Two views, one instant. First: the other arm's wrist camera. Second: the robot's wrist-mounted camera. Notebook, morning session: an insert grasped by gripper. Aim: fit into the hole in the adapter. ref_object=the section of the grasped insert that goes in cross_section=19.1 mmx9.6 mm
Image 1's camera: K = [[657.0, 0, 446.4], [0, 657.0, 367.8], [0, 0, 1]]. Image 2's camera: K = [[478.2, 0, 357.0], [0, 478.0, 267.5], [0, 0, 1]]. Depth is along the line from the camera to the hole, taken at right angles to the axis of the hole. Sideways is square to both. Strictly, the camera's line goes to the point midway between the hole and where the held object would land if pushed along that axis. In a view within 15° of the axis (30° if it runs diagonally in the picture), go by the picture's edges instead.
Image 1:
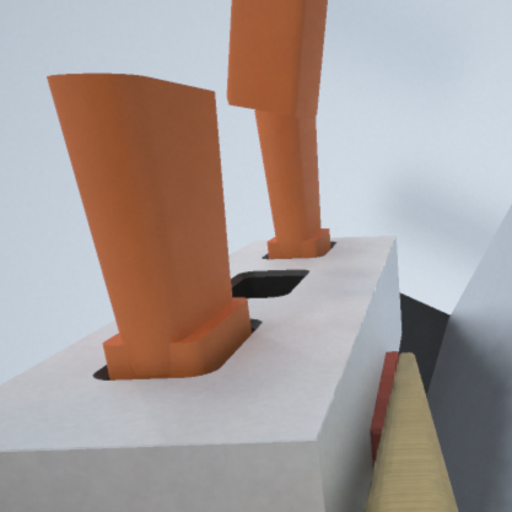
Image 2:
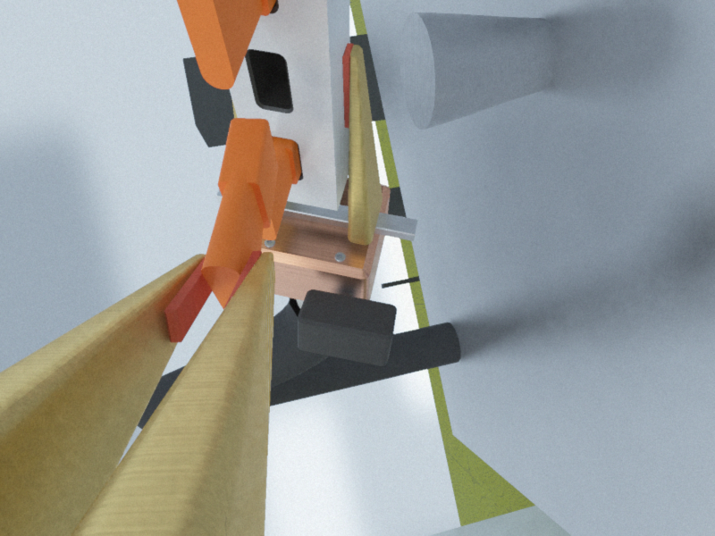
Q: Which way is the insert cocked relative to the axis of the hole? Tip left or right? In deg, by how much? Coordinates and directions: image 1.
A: Left, 11 deg
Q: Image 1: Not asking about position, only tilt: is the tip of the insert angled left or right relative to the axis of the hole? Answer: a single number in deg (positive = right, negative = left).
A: -11
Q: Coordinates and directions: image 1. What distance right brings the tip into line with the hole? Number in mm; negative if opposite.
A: -5.0
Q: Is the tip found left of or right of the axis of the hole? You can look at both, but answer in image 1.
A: Right
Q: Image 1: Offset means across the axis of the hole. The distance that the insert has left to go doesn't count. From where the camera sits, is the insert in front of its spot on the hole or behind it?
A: behind
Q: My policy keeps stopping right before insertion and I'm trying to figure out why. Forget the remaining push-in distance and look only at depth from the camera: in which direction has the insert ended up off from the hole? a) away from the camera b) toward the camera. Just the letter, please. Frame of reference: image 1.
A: a
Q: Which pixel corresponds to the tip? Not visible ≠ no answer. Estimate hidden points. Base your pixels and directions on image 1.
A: [275, 112]
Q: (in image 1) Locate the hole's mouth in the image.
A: [261, 283]
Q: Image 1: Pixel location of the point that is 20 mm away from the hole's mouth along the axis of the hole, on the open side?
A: [245, 150]
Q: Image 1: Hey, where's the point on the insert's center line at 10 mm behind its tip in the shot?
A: [280, 39]
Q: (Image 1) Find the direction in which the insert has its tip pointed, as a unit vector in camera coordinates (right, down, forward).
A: [-0.16, 0.93, 0.32]
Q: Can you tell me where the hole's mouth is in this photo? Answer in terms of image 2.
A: [270, 83]
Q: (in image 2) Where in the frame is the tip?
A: [256, 143]
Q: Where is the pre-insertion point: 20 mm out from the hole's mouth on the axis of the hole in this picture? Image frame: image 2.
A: [247, 132]
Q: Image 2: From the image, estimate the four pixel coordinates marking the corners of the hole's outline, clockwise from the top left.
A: [246, 50], [283, 56], [291, 112], [258, 106]
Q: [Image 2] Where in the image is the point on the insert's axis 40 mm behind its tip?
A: [233, 277]
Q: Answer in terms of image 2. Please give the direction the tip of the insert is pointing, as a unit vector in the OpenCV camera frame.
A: [0.03, -0.88, 0.47]
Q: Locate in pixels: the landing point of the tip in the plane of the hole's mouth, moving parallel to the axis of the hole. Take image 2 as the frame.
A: [284, 79]
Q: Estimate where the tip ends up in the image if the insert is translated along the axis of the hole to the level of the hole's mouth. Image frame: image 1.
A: [293, 279]
